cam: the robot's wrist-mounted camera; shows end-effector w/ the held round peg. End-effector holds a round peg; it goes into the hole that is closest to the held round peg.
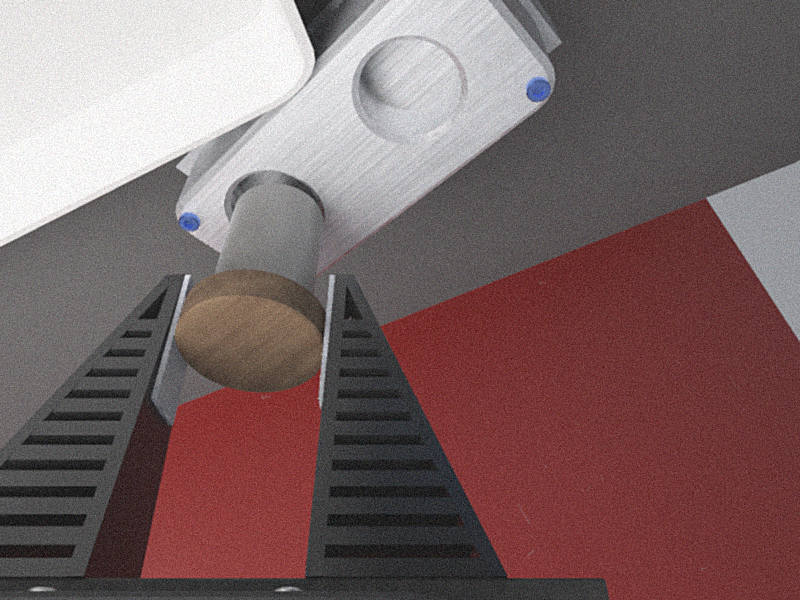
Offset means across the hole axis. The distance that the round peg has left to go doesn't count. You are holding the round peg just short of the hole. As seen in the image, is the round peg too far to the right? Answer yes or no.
Yes
